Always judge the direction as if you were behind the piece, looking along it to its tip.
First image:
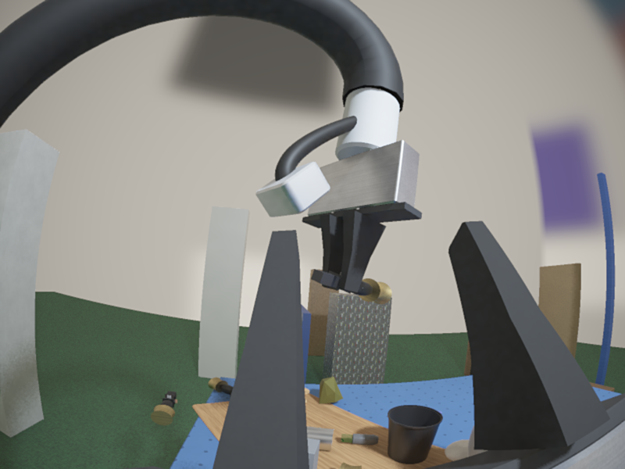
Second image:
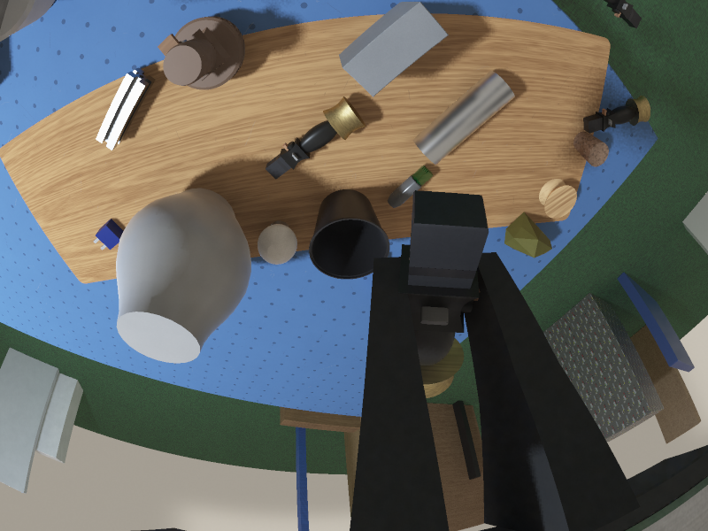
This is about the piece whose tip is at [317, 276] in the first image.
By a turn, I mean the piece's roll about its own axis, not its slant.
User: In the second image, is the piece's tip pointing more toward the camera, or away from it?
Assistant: toward
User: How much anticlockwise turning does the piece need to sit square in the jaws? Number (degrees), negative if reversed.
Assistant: -11
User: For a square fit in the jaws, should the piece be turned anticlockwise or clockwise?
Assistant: clockwise
